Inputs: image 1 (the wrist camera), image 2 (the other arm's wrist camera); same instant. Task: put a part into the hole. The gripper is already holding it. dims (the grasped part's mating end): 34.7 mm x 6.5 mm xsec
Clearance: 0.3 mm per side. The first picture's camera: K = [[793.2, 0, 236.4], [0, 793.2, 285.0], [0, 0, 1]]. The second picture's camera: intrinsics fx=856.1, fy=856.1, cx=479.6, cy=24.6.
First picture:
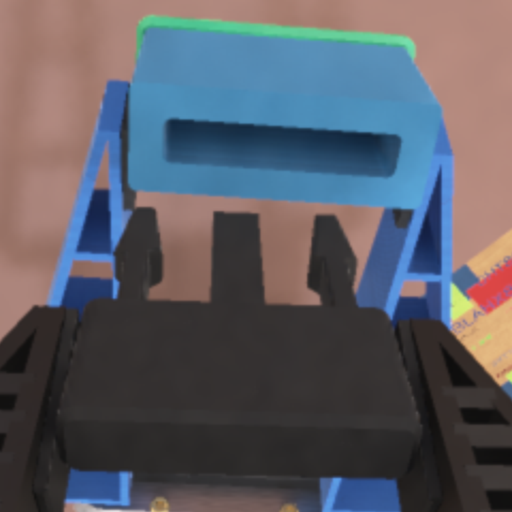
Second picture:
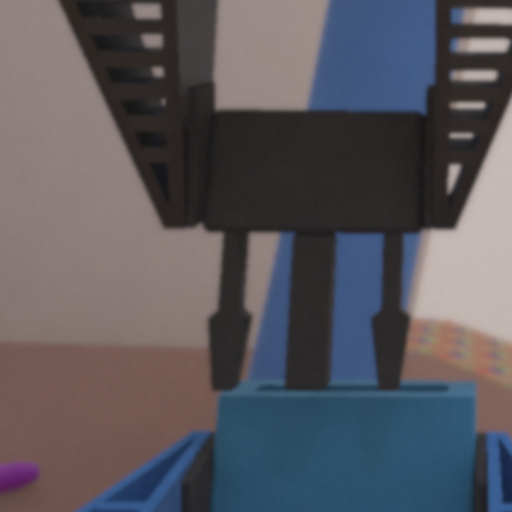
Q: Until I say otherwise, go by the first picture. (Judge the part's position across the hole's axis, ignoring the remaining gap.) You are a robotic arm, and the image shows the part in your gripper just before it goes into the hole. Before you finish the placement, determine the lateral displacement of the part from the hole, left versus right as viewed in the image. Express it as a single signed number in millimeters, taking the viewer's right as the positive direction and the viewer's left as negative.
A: -8.1 mm

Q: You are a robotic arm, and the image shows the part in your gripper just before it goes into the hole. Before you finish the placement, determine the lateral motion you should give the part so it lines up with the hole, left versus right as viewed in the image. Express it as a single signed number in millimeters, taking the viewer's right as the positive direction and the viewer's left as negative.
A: +8.1 mm

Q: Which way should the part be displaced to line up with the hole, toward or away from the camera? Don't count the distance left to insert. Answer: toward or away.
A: toward

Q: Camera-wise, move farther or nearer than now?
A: Nearer

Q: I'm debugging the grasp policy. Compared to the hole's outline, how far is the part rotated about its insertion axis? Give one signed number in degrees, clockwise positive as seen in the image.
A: -2°

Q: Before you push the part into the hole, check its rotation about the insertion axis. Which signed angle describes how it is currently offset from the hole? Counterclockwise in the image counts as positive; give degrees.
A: +2°

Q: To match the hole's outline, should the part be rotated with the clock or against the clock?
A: with
